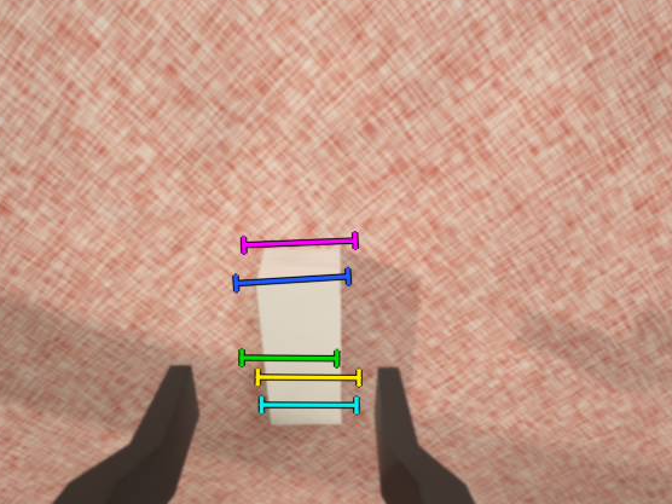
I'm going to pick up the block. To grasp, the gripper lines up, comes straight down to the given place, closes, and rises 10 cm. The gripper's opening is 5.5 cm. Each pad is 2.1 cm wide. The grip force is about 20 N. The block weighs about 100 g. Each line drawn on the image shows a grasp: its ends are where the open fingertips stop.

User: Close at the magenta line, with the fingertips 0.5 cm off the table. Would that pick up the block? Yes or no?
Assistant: Yes
